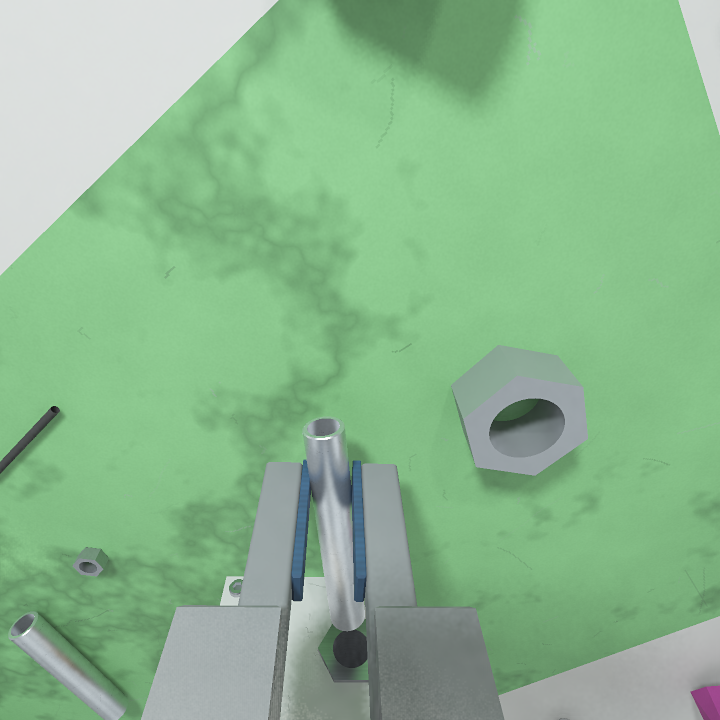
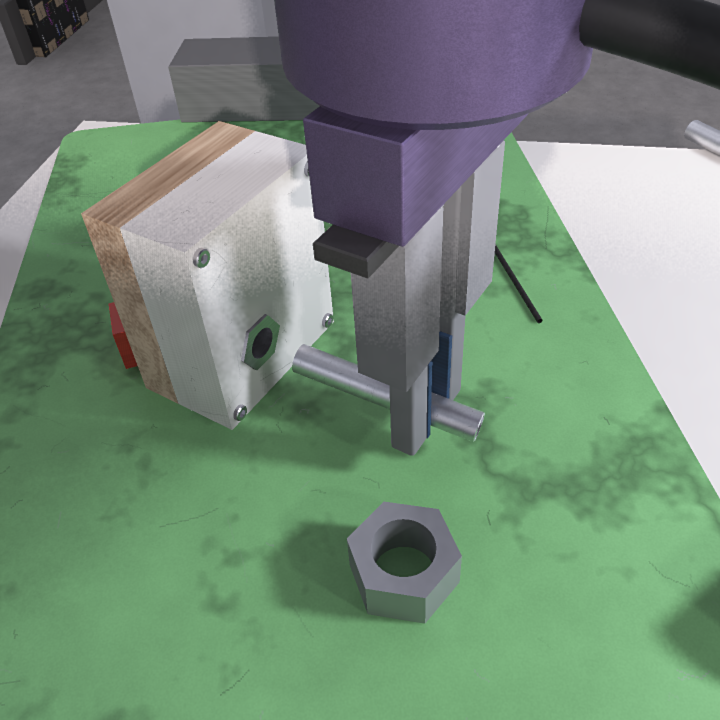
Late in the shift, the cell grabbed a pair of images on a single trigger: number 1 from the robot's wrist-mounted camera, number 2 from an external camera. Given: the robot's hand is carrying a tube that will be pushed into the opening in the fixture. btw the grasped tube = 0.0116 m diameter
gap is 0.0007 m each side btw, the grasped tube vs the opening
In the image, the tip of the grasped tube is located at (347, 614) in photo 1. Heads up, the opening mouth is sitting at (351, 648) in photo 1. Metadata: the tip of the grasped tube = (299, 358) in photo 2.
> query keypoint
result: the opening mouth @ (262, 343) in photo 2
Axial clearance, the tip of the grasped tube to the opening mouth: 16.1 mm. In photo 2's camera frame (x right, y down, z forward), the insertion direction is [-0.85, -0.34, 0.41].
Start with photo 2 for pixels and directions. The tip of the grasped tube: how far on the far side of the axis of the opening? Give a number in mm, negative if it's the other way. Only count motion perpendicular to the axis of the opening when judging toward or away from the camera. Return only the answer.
+3
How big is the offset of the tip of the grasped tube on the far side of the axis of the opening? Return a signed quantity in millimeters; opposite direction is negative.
+3
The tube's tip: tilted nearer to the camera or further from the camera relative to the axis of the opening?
Nearer
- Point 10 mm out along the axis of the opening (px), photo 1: (352, 631)
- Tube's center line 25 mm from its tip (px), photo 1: (340, 559)
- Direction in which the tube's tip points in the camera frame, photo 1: [0.09, 0.91, 0.40]
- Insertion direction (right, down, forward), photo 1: [-0.04, 0.86, 0.50]
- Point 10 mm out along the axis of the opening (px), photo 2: (282, 351)
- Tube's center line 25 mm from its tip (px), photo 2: (357, 380)
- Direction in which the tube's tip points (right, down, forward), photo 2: [-0.91, -0.34, 0.25]
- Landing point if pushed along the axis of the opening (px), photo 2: (265, 344)
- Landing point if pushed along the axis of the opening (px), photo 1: (346, 641)
